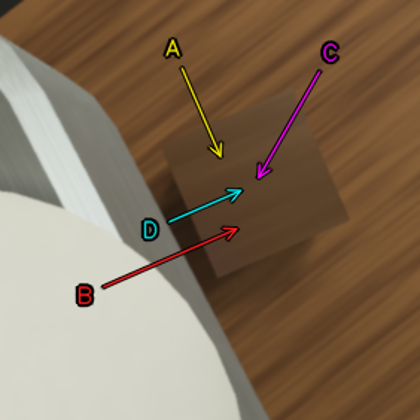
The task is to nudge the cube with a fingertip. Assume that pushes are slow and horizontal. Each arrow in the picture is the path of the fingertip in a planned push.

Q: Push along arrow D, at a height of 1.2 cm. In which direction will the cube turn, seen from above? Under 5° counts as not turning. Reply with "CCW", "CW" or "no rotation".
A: no rotation
